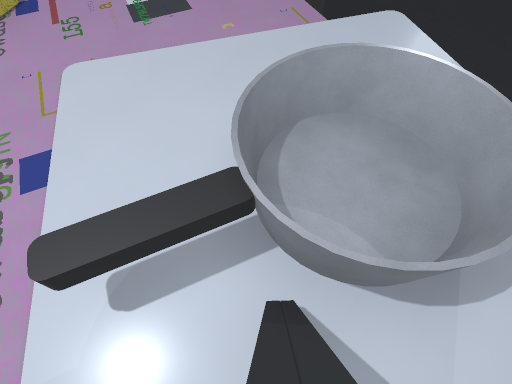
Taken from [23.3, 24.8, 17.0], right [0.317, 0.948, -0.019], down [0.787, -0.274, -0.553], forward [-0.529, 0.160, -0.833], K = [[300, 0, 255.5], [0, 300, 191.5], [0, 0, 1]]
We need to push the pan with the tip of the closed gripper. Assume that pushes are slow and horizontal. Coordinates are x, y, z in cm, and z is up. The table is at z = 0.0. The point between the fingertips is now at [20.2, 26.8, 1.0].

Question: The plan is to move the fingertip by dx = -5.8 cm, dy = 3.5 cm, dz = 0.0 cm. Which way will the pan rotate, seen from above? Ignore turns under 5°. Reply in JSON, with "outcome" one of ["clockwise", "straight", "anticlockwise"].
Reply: {"outcome": "clockwise"}
